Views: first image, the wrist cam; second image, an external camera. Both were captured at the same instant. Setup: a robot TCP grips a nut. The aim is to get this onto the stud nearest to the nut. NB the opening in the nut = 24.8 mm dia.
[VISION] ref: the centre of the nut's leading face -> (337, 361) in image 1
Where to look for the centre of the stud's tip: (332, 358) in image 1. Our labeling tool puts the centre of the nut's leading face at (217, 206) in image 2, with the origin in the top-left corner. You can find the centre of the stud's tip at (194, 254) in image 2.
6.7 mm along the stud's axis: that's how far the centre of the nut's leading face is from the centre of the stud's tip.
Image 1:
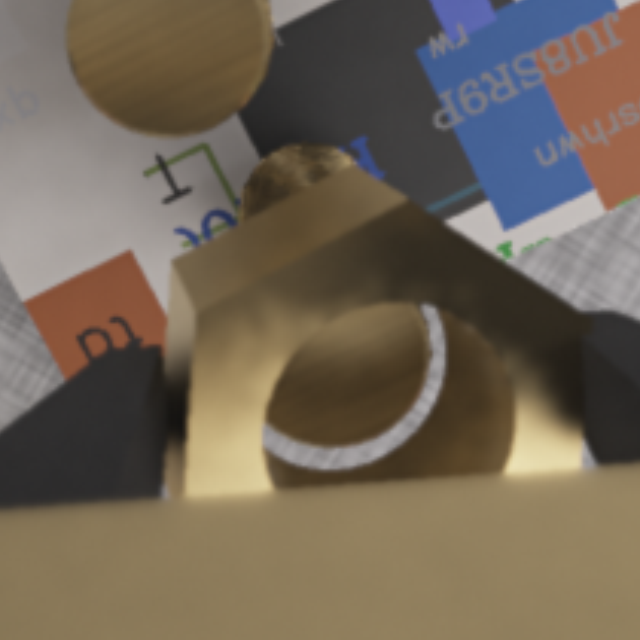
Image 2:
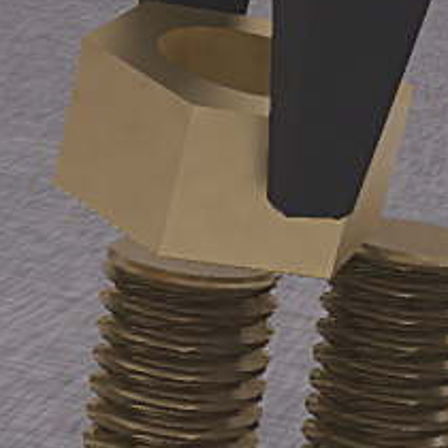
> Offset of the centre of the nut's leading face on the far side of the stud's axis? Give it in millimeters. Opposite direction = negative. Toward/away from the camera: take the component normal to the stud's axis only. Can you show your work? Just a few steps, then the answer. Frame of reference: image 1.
Image 1: leading end at (337, 361), stud at (332, 358)
Image 2: leading end at (217, 206), stud at (194, 254)
Let g be the gap along the axis, d the offset away from image 1's camera, and s the offset to the right in image 1
s ≈ 0.6 mm
In image 1 it looks 0.4 mm out along the axis: 0.36 g + 0.93 d - 0.01 s = 0.4
In image 2 it looks 6.6 mm out along the axis: 0.97 g - 0.1 d - 0.21 s = 6.6
Solving: g = 6.7 mm, d = -2.2 mm
So: -2.2

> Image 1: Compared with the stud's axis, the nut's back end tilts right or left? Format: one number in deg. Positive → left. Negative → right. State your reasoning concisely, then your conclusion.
Leading end at (337, 361)
20 mm back along its center line: (390, 429)
If it were straight, that would be at (351, 439)
The difference has a component of 40.1 px right
At about 10.64 px/mm, that's 40.1 / 10.64 = 3.8 mm
Its back end leans asin(3.8 / 20) = 11° that way, so its leading end points left
So: -11
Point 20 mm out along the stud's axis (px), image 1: (343, 431)
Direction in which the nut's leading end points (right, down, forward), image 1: [-0.16, -0.11, 0.98]
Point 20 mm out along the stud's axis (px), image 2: (214, 105)
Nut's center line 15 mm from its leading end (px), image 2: (242, 101)
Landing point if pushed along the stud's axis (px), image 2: (210, 256)
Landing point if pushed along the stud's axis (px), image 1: (333, 340)
